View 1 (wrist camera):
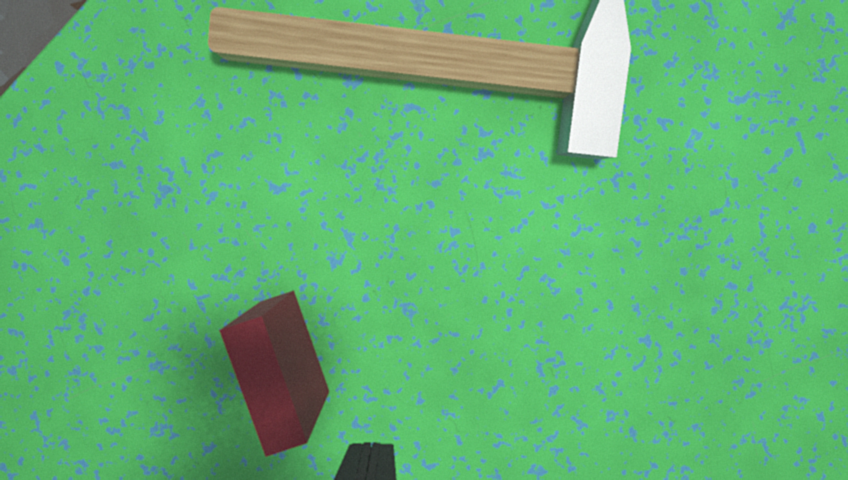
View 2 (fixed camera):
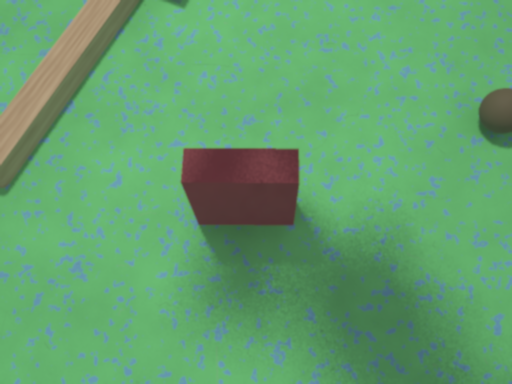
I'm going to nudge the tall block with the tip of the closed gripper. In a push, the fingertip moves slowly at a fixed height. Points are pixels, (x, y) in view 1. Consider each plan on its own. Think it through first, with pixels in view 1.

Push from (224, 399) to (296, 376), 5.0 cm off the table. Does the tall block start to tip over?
Center of mass: (281, 364)
The push is 5.0 cm up, and the edge of the base is 1.0 cm past the center of mass.
Tipping takes table friction over about 0.2, and most tables have more.
Answer: Yes.

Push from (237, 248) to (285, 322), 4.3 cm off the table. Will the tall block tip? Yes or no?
Center of mass: (281, 364)
The push is 4.3 cm up, and the edge of the base is 3.1 cm past the center of mass.
Tipping takes table friction over about 0.7, and most tables have less.
Answer: No
